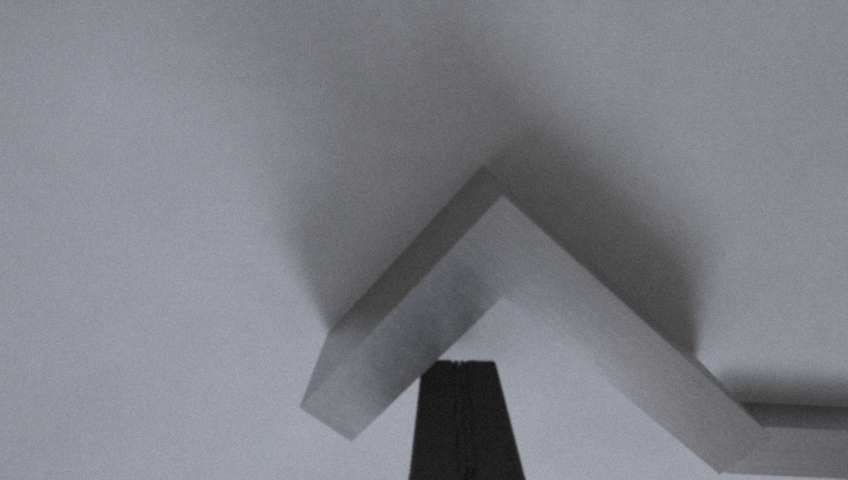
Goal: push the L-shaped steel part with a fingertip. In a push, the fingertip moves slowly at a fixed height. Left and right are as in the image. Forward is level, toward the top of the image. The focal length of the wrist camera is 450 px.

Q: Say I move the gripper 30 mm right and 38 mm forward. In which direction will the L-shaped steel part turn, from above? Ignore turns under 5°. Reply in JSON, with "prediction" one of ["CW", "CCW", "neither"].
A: {"prediction": "neither"}

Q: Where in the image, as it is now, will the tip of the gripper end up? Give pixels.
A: (591, 247)

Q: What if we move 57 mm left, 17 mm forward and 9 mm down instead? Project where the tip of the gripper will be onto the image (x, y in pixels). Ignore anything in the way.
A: (239, 311)
